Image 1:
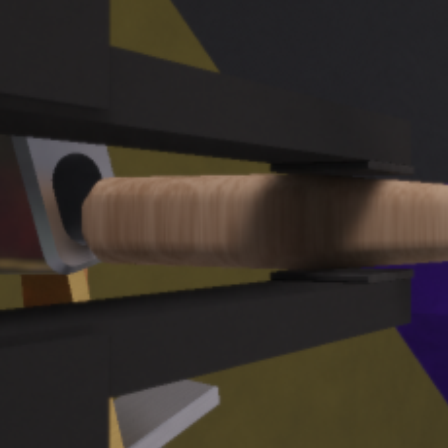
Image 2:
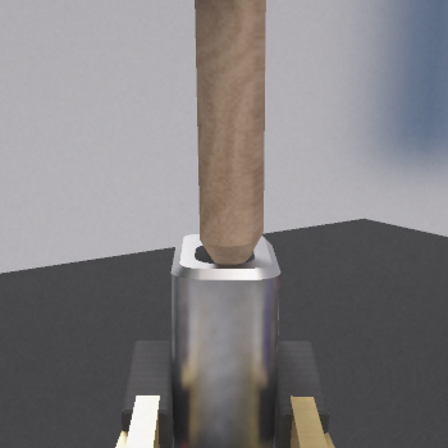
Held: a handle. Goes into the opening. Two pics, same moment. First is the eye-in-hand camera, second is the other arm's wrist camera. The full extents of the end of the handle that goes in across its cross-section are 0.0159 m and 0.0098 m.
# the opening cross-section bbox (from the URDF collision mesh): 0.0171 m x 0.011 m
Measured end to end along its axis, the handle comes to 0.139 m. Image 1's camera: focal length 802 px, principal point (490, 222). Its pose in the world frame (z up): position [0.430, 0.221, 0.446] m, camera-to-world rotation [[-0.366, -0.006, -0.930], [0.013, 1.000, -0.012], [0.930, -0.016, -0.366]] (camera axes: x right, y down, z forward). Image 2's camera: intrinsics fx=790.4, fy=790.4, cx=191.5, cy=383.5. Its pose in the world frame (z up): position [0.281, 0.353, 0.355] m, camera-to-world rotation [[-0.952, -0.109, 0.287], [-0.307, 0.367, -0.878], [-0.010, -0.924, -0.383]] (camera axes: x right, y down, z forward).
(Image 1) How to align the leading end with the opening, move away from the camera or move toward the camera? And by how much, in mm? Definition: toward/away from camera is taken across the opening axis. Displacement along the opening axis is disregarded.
toward, 2 mm
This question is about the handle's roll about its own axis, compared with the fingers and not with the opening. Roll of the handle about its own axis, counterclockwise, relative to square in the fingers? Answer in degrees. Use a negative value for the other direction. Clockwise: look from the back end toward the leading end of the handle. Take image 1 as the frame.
1
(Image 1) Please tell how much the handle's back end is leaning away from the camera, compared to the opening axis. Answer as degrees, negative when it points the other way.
-1
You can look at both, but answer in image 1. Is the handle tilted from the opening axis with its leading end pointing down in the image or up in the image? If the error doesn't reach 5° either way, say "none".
none
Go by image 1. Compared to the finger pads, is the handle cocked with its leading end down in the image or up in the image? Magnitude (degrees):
0°
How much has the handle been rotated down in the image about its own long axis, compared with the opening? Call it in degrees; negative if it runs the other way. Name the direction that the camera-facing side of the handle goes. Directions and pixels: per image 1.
-15
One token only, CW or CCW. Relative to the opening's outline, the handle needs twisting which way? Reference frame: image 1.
CCW
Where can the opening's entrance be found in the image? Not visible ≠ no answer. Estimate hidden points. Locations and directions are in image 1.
(82, 199)
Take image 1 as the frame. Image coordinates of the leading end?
(95, 220)
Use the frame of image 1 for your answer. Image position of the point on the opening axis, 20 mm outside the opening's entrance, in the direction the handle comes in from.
(167, 195)
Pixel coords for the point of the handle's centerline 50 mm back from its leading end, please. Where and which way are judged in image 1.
(321, 222)
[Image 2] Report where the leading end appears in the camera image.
(232, 257)
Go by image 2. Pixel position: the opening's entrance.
(224, 253)
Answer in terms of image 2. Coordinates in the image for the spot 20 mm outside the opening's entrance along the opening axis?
(226, 140)
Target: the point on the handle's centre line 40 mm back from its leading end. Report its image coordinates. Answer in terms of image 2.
(231, 11)
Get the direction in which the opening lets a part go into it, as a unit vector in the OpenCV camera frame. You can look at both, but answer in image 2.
[0.00, 0.92, 0.38]
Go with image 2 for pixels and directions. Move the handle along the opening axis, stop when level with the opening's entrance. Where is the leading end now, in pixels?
(232, 259)
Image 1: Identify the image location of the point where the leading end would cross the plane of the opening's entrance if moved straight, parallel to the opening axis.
(94, 220)
